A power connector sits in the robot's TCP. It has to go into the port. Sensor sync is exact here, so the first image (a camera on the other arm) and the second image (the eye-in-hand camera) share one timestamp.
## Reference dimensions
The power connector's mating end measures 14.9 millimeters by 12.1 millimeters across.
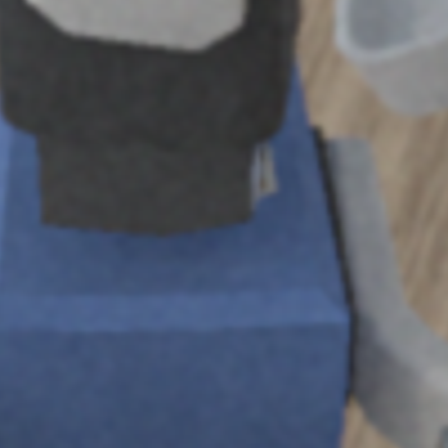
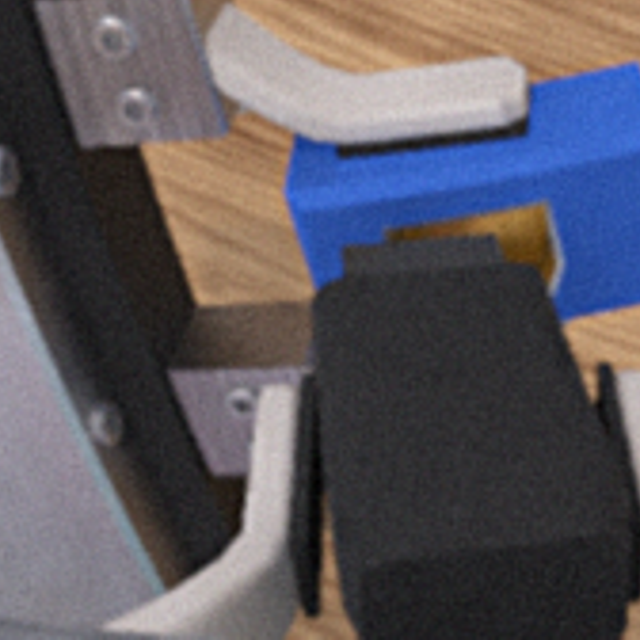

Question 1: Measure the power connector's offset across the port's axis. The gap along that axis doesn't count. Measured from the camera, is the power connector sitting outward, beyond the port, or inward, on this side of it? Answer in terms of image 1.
Inward

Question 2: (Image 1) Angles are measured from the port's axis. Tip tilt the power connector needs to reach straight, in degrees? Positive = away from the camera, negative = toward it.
+6.7°

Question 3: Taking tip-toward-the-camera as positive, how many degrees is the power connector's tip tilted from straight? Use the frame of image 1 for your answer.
6.7 degrees

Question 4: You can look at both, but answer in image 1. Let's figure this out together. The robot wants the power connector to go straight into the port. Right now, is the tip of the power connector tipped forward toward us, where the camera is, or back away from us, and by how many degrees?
Forward toward us, 6.7 degrees.

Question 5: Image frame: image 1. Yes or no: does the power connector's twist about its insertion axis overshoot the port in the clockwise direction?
Yes

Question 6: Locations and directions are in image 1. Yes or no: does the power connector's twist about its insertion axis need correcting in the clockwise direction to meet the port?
No

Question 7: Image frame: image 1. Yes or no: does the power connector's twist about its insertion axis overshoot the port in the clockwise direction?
Yes
